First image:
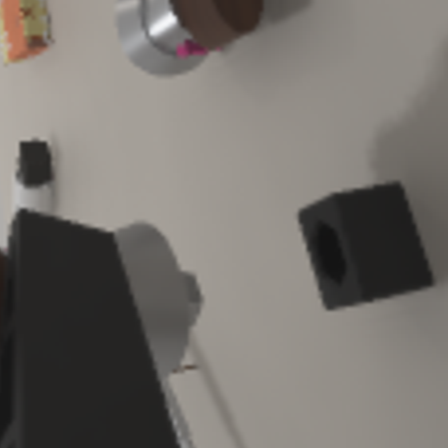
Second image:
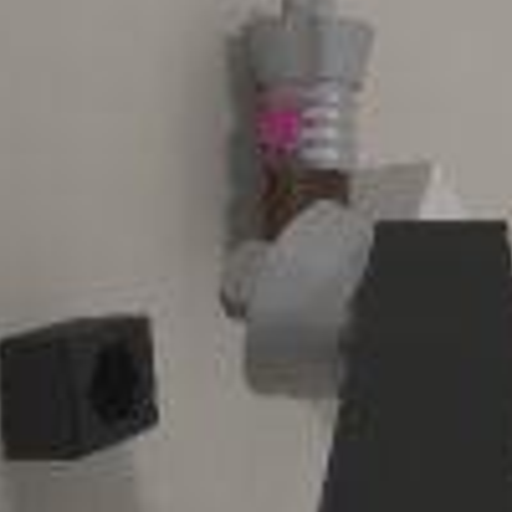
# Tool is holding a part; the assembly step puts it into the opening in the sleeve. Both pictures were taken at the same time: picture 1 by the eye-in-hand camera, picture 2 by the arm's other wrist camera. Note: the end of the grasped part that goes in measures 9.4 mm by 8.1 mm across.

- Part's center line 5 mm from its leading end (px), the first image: (160, 299)
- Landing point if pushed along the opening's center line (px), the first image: (300, 274)
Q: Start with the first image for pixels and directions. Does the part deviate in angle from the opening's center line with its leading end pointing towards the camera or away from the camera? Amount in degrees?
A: Away, 19°
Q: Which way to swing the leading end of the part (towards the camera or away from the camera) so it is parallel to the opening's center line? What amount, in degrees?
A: Towards, 19°
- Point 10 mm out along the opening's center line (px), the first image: (268, 265)
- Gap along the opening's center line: 20.0 mm
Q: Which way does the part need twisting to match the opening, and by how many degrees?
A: Clockwise, 15°
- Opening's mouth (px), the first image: (328, 253)
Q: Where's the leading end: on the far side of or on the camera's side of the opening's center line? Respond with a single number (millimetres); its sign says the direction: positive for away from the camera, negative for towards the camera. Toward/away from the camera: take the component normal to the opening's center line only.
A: 12.0
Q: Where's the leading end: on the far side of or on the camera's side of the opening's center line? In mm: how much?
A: Far side, 12.0 mm
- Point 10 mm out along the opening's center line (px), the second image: (183, 381)
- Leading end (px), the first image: (186, 297)
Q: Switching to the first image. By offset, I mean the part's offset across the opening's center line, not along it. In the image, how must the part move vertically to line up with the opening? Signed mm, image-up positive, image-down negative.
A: +2.2 mm
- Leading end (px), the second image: (236, 276)
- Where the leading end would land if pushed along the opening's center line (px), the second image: (102, 285)
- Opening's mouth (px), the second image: (117, 383)
